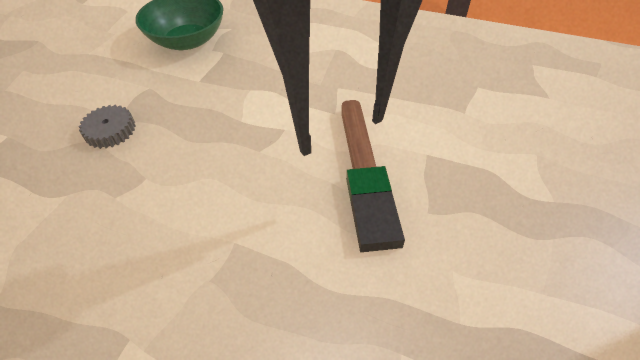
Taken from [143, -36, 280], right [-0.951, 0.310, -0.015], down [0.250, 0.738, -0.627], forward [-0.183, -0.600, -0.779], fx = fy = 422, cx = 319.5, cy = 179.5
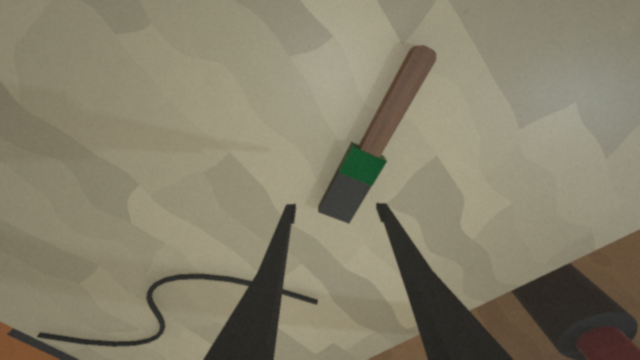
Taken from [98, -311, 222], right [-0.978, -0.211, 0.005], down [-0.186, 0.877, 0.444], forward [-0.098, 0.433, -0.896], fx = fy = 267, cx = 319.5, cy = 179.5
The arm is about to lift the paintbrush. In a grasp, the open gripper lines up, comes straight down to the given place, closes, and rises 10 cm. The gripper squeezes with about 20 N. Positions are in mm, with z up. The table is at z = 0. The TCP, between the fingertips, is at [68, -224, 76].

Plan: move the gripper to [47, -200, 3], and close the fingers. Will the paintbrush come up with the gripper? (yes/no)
yes

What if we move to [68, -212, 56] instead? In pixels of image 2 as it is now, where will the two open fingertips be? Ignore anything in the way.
[295, 205] and [365, 204]

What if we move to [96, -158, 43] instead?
[253, 245] and [313, 244]
